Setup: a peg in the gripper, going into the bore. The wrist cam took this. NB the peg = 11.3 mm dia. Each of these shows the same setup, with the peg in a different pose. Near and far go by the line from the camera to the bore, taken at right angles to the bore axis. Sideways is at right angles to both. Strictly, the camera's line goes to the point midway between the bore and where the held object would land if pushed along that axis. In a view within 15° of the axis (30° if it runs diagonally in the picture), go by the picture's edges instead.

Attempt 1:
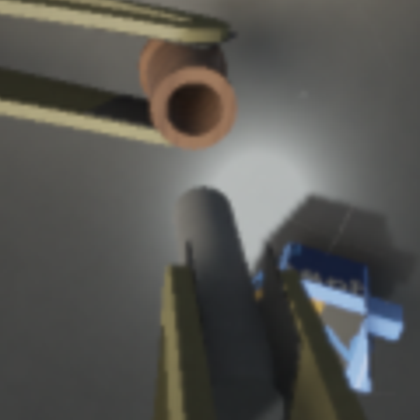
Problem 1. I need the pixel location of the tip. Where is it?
[203, 214]
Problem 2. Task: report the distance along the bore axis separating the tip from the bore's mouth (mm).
29.4 mm

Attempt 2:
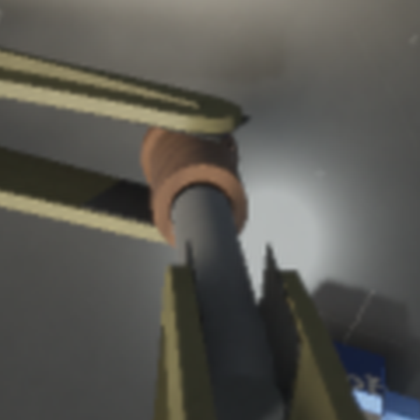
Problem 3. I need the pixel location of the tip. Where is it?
[201, 215]
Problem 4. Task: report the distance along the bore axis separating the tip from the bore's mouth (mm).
2.1 mm

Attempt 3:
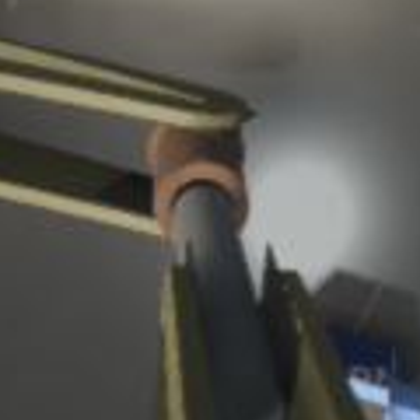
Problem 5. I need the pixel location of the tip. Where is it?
[203, 214]
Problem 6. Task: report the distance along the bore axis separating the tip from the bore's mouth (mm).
3.1 mm

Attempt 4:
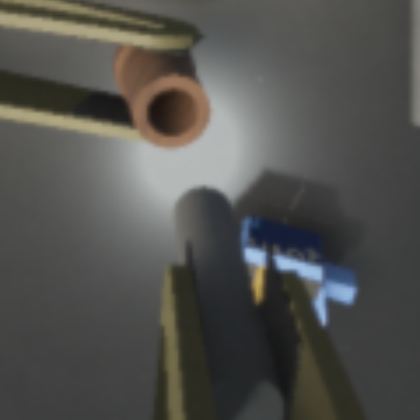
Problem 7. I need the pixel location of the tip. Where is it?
[203, 214]
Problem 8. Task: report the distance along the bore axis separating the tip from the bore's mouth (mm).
48.2 mm

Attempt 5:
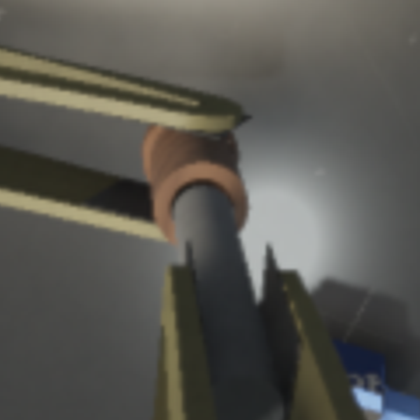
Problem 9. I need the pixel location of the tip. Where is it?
[203, 214]
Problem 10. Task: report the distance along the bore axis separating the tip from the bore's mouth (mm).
2.8 mm

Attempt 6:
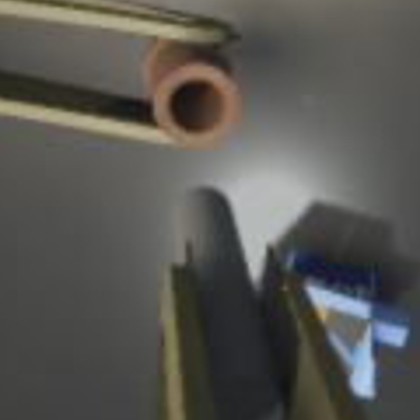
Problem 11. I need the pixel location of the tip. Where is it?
[203, 214]
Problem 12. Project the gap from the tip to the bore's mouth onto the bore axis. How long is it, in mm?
Can't tell exactly from this far: about 23 to 44 mm. A closer look would settle it.

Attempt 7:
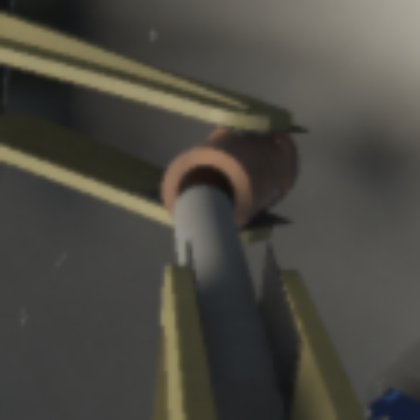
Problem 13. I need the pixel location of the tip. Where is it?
[203, 214]
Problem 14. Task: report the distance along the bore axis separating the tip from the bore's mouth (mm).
6.9 mm
